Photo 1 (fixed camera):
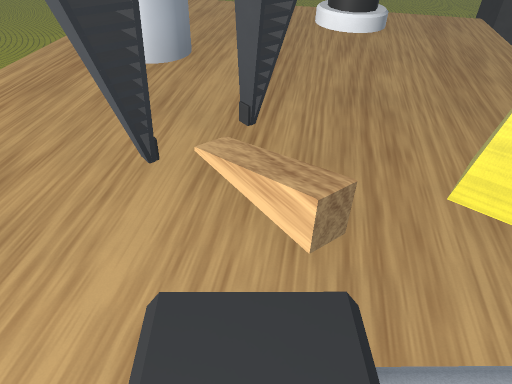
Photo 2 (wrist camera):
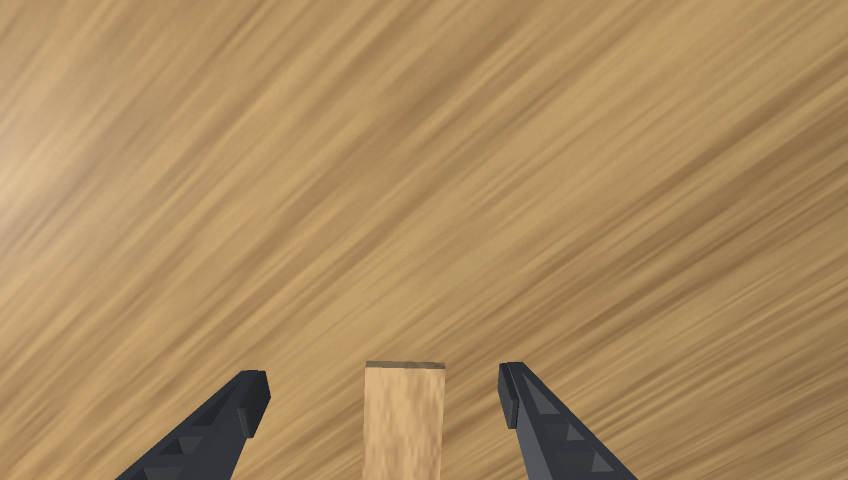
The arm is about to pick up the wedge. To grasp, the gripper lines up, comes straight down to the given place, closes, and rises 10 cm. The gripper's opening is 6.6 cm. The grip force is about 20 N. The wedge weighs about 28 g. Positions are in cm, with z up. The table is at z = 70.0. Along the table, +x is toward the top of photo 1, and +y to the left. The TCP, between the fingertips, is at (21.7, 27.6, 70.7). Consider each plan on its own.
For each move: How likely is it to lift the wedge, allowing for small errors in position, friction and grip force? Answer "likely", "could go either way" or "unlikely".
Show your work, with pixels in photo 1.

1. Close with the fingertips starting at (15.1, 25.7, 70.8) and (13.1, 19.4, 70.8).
Open fingertips: (225, 205) and (359, 235)
Their height above the table: 0.8 cm
Way in: clear.
The fingers overlap it by 2.4 cm from their tips.
They meet a corner or a slope.
That's too steep for friction to hold.
Answer: unlikely

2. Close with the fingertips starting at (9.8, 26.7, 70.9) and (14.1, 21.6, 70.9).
Open fingertips: (191, 290) and (309, 219)
Their height above the table: 0.9 cm
Way in: a finger hits the wedge at (326, 186).
Answer: unlikely

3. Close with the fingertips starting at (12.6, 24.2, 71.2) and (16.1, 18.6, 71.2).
Open fingertips: (255, 236) and (363, 190)
Their height above the table: 1.2 cm
Way in: clear.
The fingers overlap it by 1.9 cm from their tips.
Width at the pads: 2.4 cm
Once gripped, the pads press on it head-on.
Weight: about 28 g
Center of mass: (277, 184), 2.7 cm horizontally from the middle of where it's gripped
The pads can hold that.
Answer: likely
